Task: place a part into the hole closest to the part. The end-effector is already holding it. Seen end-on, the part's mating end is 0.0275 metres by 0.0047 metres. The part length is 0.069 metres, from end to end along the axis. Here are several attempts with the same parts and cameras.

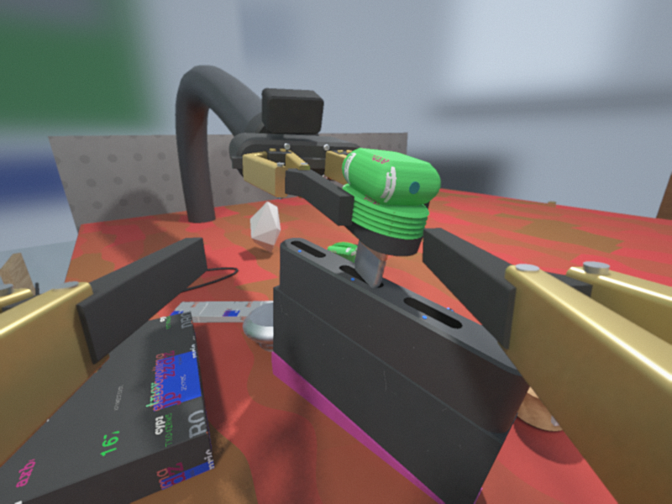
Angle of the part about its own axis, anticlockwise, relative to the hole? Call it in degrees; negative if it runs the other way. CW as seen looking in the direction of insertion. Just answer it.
-24
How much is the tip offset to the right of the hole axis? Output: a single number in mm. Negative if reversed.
+3
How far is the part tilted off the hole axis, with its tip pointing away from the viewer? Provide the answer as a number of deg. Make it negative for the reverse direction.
-1
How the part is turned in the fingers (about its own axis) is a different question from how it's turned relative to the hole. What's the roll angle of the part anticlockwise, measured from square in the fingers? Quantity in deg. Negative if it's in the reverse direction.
0
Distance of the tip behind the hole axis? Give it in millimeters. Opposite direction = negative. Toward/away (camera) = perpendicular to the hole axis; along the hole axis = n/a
-2
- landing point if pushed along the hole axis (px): [365, 278]
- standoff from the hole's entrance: 0 mm

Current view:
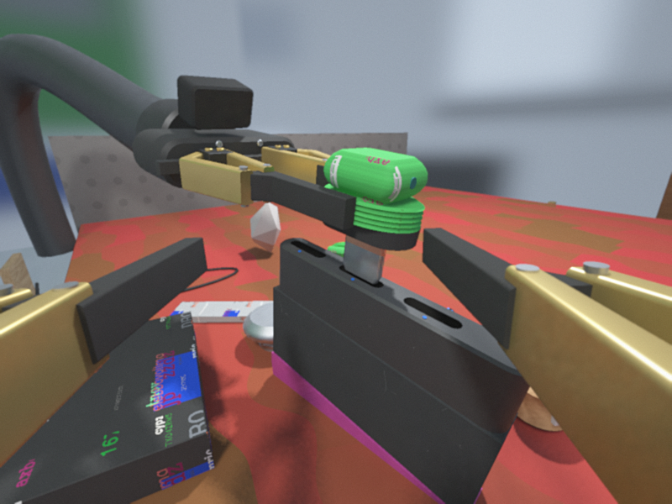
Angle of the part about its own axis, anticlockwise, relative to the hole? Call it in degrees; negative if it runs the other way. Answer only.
0
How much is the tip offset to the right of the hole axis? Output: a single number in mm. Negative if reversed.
0
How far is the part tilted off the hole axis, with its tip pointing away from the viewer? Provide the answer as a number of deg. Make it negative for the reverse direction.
0
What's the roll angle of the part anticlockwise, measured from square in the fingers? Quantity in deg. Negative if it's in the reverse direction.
0
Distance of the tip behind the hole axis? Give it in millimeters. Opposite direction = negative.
0
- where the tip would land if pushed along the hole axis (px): [360, 275]
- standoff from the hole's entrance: 0 mm

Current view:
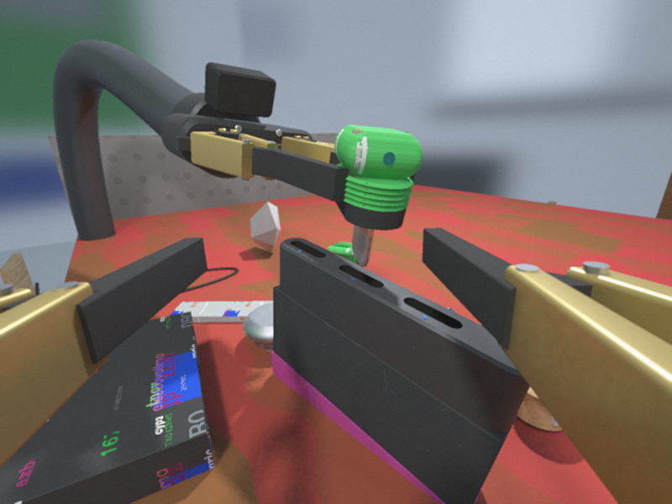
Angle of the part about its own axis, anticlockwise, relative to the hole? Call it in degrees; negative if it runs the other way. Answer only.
-37
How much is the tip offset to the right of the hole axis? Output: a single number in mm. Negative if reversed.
-2
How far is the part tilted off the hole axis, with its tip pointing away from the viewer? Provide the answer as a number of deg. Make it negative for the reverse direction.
0
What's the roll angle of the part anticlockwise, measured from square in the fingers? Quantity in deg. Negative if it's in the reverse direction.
-30
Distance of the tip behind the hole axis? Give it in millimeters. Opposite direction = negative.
+1
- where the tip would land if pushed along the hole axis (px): [356, 274]
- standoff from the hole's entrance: 11 mm

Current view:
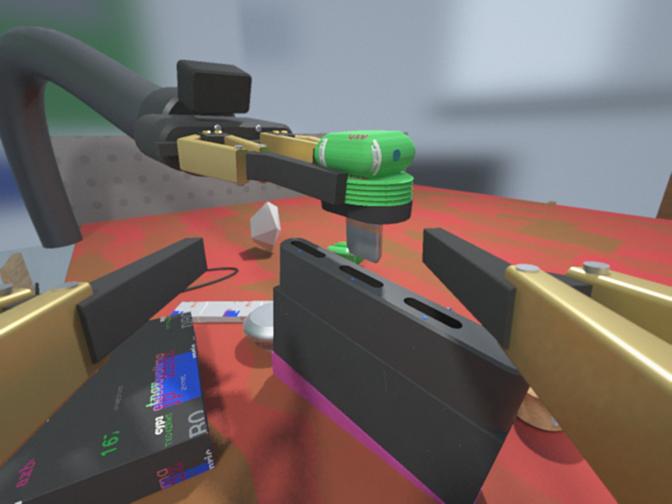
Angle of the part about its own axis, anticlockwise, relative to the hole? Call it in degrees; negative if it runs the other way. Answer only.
-7
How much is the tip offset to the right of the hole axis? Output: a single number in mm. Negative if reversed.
0
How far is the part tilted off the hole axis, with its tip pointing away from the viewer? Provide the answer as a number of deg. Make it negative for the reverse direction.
-1
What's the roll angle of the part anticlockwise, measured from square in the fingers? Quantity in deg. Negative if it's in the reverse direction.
-6
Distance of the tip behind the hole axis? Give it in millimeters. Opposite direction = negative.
+6
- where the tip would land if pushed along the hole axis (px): [361, 270]
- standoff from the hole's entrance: 9 mm

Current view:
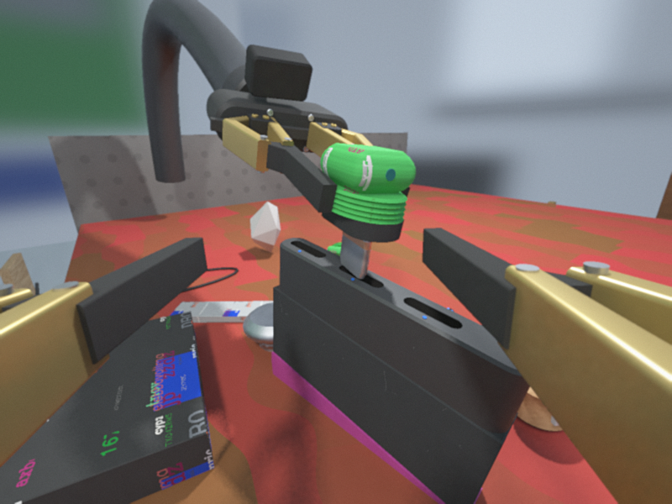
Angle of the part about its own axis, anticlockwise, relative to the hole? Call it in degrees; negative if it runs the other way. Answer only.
-20
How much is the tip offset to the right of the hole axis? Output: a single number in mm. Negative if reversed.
-5
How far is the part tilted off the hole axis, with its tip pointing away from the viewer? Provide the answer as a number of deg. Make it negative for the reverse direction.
-3
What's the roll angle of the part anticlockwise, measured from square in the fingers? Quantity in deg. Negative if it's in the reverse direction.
0
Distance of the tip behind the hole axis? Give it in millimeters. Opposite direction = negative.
+1
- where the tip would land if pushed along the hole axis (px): [351, 273]
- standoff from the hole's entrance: 2 mm

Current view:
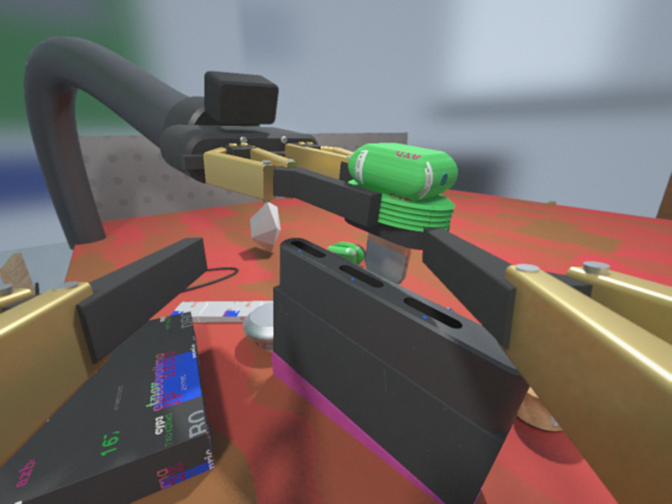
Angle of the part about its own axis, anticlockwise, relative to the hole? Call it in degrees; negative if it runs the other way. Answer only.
-1
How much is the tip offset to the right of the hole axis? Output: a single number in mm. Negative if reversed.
+13
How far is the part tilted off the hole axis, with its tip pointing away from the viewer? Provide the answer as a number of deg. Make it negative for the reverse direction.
0
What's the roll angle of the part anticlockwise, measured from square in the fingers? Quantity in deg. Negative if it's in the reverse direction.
+3
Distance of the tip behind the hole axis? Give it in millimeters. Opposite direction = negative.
-4
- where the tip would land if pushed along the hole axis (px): [381, 282]
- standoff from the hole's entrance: 5 mm

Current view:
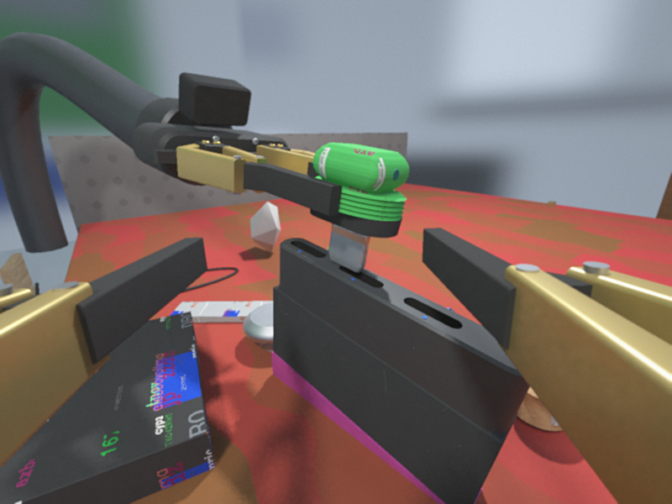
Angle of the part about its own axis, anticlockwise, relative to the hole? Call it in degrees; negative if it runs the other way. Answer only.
+2
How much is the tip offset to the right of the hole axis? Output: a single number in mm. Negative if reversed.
-10
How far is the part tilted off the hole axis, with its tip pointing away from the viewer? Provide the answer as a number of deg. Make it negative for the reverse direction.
-3
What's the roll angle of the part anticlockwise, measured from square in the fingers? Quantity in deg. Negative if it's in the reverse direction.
+2
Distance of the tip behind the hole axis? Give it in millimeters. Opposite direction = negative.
+9
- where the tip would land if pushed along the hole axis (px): [344, 266]
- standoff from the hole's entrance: 1 mm

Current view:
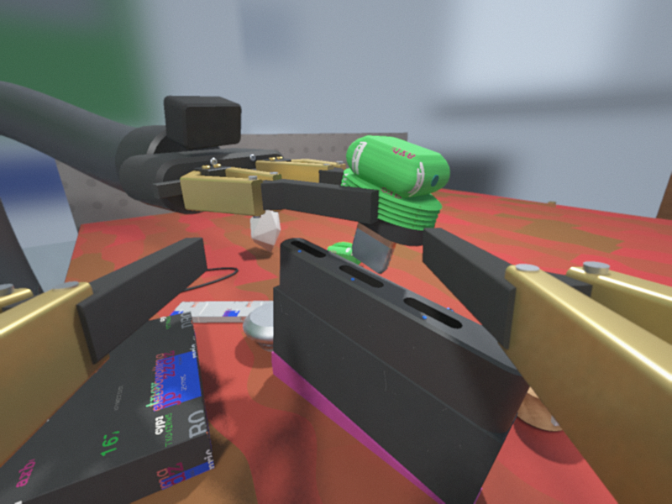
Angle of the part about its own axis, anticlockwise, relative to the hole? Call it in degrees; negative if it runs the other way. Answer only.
-3
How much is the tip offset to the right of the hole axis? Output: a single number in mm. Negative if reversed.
+3
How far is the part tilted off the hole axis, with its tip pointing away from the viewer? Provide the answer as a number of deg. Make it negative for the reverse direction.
+3
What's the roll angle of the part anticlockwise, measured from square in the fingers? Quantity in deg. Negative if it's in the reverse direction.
-11
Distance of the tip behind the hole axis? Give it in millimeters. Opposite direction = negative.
+5
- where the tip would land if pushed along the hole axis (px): [365, 272]
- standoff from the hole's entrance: 6 mm
